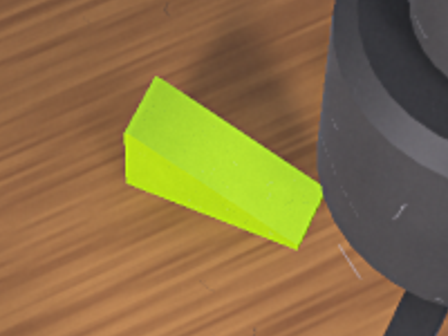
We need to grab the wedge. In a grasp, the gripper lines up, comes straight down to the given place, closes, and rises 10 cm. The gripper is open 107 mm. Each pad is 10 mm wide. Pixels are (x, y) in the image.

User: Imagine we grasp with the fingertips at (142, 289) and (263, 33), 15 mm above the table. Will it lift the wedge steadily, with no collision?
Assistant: Yes
